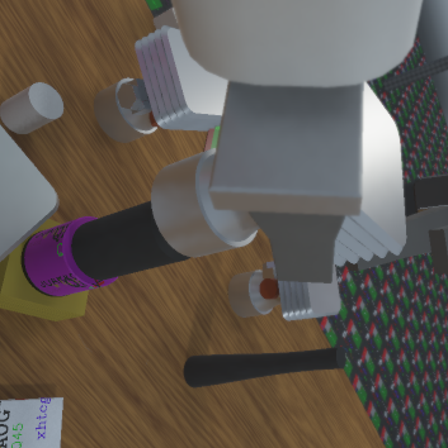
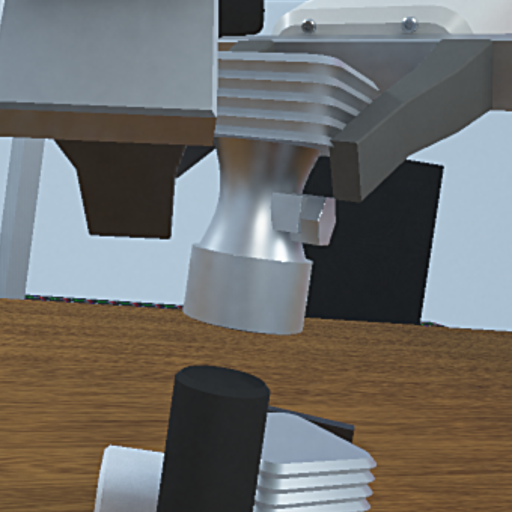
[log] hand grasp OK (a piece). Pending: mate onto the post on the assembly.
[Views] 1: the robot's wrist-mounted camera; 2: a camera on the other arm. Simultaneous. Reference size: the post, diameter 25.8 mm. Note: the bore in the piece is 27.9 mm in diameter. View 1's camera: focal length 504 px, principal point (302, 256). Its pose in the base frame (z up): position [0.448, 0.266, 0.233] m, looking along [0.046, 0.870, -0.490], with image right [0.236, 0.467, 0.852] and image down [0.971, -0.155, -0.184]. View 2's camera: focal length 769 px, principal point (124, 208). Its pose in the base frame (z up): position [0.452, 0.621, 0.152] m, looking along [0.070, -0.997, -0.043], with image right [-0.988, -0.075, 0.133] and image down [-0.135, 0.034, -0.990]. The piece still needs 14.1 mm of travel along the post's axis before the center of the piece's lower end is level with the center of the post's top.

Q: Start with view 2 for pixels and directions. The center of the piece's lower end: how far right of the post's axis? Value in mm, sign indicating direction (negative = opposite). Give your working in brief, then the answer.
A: Leading end at (241, 320), post at (223, 376)
Gap along the axis ≈ 14.1 mm
Pushed straight on, it lands at (234, 369)
Its miss has a component of 10.6 px right
Scale that way ≈ 3.67 px/mm
Offset = 10.6 / 3.67 = 2.9 mm
So: 2.9
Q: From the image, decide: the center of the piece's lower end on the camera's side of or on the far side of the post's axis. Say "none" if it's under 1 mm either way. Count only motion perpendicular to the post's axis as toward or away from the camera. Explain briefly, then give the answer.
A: View 2: leading end at (241, 320), post at (223, 376)
View 1: leading end at (187, 210), post at (180, 226)
Let g be the gap along the axis, d the offset away from view 2's camera, and s the offset to the right in view 2
s ≈ 2.9 mm
In view 2 it looks 16.2 mm out along the axis: 0.97 g + 0.24 d = 16.2
In view 1 it looks 4.1 mm out along the axis: 0.75 g - 0.65 d + 0.12 s = 4.1
Solving: g = 14.1 mm, d = 10.5 mm
So: Far side
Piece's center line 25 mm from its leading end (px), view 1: (243, 193)
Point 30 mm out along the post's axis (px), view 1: (242, 208)
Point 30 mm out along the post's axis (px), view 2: (238, 266)
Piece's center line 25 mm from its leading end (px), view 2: (254, 232)
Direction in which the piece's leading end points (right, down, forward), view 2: [-0.13, 0.99, 0.04]
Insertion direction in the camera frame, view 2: [-0.13, 0.99, 0.04]
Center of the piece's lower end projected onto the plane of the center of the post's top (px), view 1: (158, 219)
